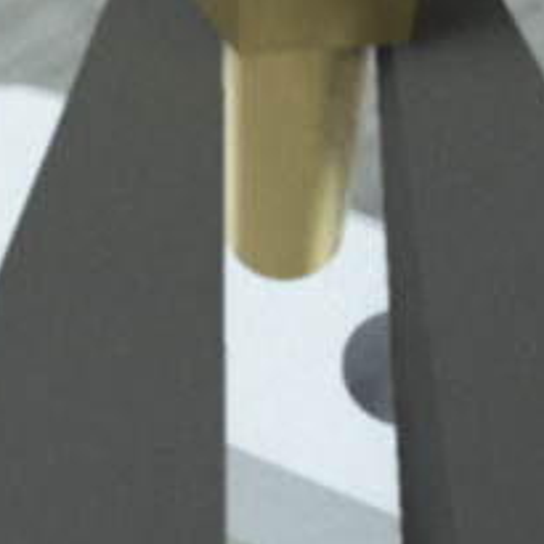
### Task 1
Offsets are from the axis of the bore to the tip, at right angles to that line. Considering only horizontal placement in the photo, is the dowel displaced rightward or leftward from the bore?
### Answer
It's displaced leftward.
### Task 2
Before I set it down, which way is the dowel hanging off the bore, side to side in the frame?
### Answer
Left
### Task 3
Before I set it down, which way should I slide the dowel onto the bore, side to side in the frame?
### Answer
Right
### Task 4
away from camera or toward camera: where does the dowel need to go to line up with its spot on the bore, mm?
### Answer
away from camera, 4.6 mm
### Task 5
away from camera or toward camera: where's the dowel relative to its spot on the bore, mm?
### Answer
toward camera, 4.6 mm
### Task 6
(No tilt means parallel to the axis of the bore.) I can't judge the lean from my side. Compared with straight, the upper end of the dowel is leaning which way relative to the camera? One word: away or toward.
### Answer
toward
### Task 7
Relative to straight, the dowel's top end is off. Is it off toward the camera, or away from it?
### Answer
toward
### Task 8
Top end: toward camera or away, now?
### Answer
toward
